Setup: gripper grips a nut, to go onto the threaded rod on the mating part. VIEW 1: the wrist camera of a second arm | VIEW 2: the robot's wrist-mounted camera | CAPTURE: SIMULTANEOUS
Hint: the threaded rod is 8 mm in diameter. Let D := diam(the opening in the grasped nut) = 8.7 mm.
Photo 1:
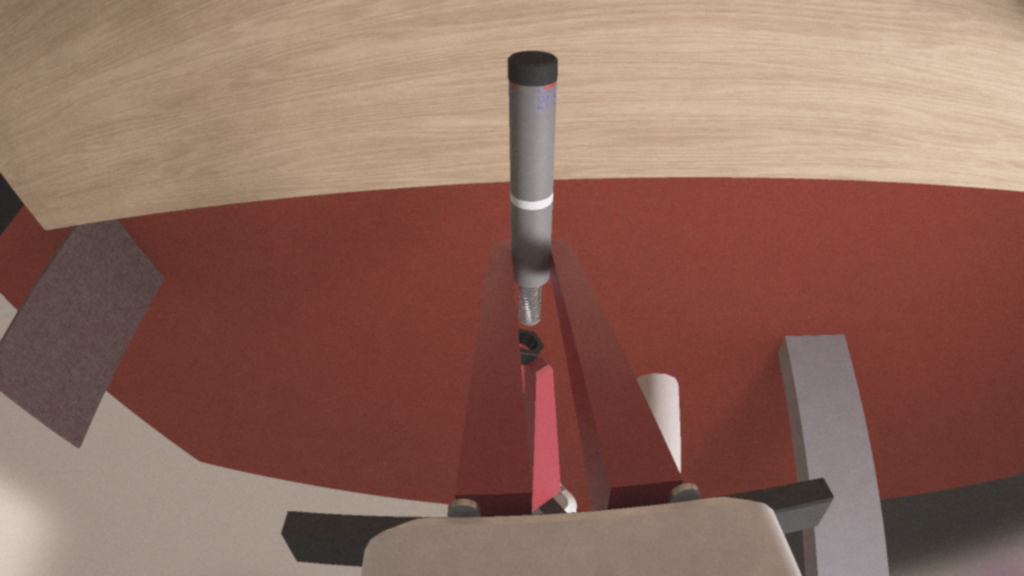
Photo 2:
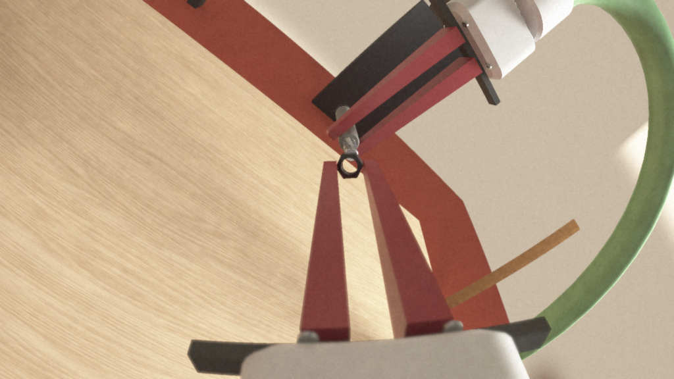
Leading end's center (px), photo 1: [526, 341]
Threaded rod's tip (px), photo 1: [529, 318]
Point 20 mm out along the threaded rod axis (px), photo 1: [528, 353]
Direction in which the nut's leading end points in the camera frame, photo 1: [0.31, -0.71, -0.63]
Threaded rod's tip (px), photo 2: [351, 154]
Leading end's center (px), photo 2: [350, 164]
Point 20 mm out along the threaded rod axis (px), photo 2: [354, 169]
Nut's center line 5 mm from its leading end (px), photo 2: [349, 165]
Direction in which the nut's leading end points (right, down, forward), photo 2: [0.16, -0.21, 0.96]
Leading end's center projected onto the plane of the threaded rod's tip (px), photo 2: [349, 154]
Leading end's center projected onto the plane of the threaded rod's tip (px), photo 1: [527, 316]
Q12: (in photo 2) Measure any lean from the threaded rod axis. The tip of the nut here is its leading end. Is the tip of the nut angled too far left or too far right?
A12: Too far right
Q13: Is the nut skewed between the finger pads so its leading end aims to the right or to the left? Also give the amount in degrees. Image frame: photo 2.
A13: Right, 10.6°
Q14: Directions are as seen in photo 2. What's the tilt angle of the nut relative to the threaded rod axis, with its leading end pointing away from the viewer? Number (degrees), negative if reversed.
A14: +16.7
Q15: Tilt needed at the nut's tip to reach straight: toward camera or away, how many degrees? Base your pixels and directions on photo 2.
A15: Toward, 16.7°
